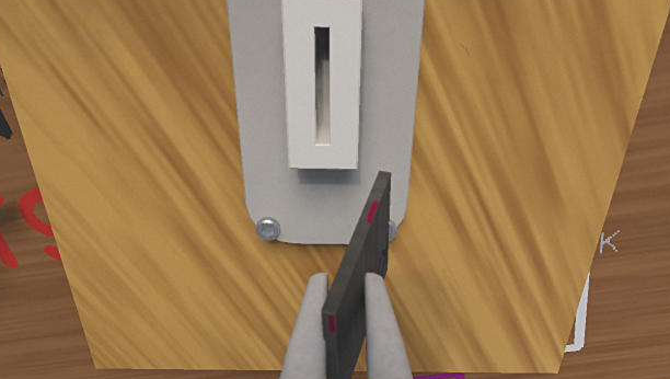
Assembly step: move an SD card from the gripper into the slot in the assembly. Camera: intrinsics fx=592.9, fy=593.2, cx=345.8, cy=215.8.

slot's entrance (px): [322, 89]
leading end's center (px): [384, 222]
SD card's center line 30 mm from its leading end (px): [335, 354]
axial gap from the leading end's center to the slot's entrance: 24 mm
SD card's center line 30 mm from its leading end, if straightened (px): [395, 341]
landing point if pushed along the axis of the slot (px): [378, 160]

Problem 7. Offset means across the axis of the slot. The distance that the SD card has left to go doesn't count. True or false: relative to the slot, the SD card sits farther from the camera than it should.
True

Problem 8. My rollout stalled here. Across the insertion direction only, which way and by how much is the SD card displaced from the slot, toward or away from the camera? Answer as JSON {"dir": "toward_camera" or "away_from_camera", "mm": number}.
{"dir": "away_from_camera", "mm": 16}

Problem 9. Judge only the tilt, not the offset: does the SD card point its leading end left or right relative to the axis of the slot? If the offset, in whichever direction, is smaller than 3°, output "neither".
right

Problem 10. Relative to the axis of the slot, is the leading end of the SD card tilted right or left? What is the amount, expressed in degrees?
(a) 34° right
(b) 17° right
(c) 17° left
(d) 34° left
b

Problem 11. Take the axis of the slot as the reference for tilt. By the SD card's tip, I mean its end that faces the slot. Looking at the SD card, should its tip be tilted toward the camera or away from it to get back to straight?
away

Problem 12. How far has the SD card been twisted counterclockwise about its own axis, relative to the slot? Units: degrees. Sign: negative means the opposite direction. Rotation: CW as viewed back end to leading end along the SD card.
1

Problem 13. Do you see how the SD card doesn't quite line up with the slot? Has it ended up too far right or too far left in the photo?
It's ended up too far right.

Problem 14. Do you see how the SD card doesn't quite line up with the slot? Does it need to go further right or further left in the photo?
It needs to go further left.
